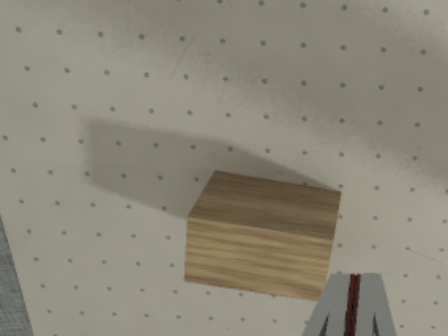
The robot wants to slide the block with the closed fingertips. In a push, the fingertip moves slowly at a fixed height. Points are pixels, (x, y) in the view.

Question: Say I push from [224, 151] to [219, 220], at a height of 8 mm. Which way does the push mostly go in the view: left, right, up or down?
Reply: down

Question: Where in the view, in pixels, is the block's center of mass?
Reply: [266, 234]

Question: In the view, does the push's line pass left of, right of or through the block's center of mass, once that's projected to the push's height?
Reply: Left of it

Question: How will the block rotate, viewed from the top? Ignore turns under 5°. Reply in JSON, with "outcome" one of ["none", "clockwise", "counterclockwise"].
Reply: {"outcome": "counterclockwise"}
